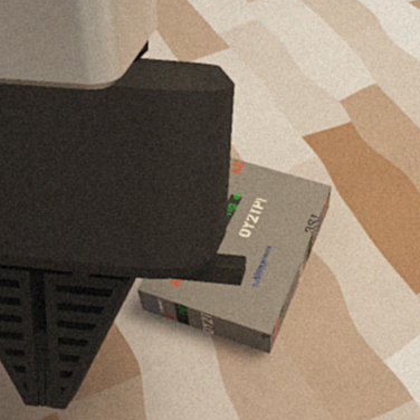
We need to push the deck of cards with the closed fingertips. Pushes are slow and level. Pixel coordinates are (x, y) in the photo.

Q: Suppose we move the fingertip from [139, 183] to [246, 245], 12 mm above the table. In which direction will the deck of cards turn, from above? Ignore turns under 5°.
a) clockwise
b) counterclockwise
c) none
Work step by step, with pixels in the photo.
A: In the photo, it goes mostly right.
The center of mass is at [240, 245].
The push's line passes through the center of mass.
Pushing right, through the center of mass, slides it with almost no turn.
Answer: c
